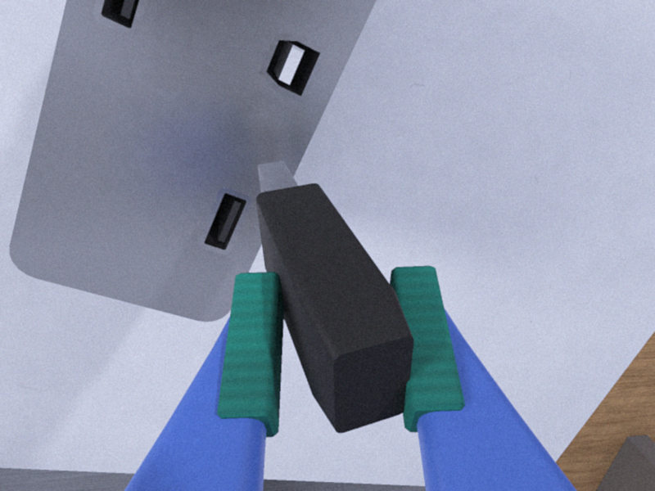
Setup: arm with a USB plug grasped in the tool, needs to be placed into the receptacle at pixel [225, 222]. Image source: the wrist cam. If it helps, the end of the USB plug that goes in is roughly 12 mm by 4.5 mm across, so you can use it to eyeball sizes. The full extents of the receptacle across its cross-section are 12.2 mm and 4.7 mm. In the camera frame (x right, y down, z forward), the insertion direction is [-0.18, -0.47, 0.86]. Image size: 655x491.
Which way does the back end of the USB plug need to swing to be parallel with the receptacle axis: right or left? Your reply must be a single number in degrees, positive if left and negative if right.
+8.4
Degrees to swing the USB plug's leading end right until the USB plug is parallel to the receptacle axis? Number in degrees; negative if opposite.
+8.4
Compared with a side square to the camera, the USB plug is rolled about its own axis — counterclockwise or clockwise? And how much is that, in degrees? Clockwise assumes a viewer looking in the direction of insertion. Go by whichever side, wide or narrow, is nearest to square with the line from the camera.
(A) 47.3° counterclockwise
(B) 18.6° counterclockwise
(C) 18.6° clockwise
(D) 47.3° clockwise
C
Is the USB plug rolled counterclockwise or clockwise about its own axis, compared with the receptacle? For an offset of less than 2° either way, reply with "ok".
counterclockwise
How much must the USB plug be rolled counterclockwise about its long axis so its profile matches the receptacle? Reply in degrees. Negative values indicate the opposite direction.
-29.6
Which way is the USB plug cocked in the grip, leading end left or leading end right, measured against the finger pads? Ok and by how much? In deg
18.0° left
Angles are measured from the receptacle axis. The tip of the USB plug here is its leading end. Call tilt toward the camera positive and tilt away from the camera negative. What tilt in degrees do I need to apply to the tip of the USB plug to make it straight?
-5.1°
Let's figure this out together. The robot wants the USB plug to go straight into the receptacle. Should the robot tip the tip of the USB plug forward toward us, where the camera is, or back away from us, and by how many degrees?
Back away from us, 5.1 degrees.
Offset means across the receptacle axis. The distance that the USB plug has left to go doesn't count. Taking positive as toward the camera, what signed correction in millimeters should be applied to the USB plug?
-10.2 mm
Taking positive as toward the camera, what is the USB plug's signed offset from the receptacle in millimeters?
+10.2 mm
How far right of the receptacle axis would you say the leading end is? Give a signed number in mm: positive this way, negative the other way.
+9.4
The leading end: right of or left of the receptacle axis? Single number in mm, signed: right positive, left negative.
+9.4
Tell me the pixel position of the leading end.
[273, 193]
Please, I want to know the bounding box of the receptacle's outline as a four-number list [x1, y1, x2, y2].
[203, 192, 247, 250]
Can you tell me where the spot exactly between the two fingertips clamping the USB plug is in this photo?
[335, 284]
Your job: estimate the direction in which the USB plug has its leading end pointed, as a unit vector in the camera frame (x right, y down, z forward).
[-0.32, -0.53, 0.79]
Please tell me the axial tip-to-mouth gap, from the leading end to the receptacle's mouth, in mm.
11.1
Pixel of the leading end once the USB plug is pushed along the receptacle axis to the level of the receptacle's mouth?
[269, 172]
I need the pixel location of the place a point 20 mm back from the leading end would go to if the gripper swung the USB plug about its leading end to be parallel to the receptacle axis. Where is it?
[284, 247]
